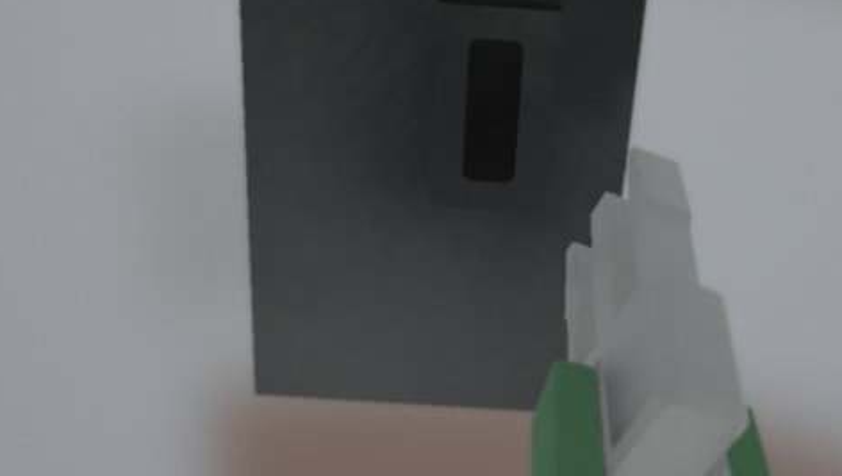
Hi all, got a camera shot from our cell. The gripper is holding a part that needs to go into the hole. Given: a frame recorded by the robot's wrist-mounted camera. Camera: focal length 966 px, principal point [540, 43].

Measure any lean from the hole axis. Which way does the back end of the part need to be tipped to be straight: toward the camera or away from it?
The back end needs to be tipped toward the camera.

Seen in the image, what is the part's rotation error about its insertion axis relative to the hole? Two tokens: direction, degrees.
clockwise 20.0

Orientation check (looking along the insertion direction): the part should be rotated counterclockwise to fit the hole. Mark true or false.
True

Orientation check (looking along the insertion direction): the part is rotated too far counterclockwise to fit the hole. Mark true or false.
False

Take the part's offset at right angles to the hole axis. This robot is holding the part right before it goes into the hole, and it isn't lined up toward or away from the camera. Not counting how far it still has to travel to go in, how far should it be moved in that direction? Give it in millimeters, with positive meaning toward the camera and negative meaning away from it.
+5 mm

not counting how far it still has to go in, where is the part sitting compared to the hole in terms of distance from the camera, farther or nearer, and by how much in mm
farther, 5 mm

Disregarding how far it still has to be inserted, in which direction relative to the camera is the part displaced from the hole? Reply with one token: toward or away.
away

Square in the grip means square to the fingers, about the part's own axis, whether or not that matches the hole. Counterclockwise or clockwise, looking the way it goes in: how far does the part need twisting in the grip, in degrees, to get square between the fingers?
counterclockwise, 7.8 degrees

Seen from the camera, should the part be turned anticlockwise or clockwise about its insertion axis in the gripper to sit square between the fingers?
Anticlockwise

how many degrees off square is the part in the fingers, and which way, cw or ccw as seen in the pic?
7.8° cw

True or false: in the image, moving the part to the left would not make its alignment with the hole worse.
True

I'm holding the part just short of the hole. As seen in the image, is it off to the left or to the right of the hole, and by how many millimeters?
To the right, 18 mm

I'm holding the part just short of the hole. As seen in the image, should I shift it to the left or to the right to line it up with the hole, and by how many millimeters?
To the left, 18 mm
